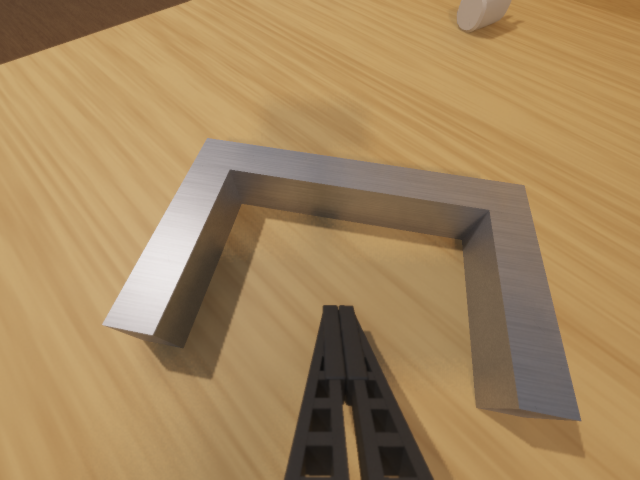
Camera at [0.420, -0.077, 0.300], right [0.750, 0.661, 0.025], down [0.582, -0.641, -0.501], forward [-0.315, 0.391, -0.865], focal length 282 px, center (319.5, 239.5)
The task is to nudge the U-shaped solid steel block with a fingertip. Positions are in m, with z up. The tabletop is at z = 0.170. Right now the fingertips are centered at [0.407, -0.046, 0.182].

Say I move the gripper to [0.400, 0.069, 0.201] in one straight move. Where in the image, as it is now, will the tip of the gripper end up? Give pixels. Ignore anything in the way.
[468, 135]

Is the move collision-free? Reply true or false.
false

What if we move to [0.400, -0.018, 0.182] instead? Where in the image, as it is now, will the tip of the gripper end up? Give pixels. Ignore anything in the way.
[364, 261]

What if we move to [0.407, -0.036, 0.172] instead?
[349, 305]

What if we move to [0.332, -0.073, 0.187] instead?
[172, 246]
